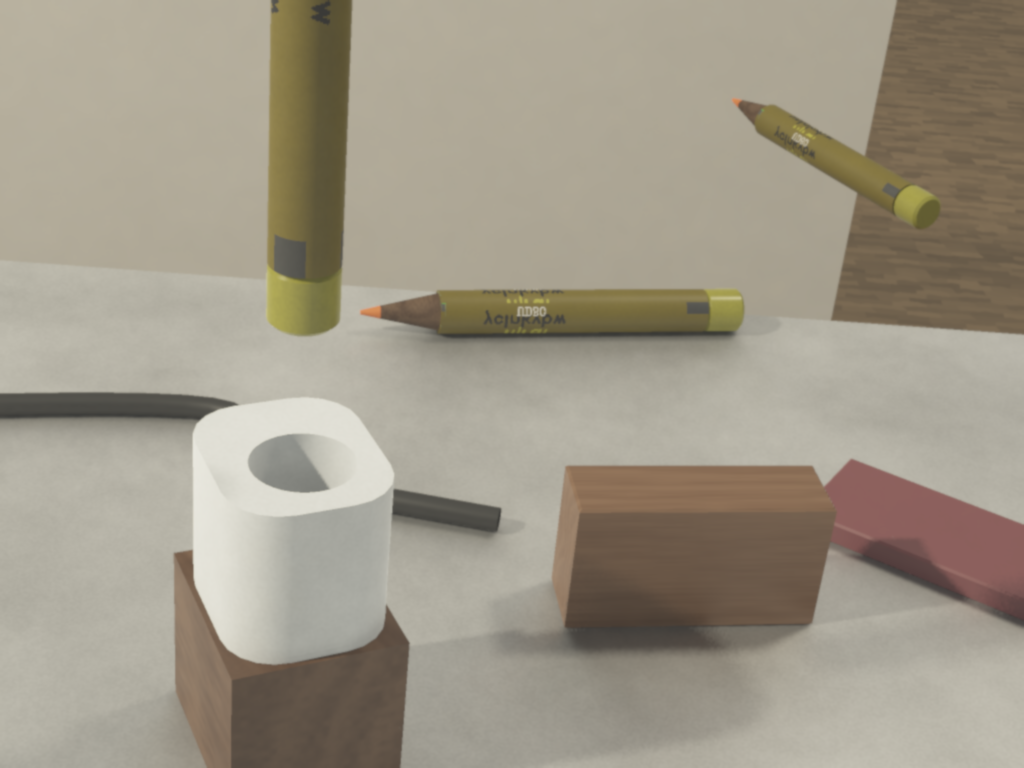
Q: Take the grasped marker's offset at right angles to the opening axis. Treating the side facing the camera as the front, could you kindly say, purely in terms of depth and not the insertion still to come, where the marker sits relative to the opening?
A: Behind it

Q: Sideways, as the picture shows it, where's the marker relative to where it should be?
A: Too far left

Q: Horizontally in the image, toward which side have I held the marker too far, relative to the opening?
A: The left.

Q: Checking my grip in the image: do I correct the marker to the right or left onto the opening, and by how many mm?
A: Right, 0.8 mm
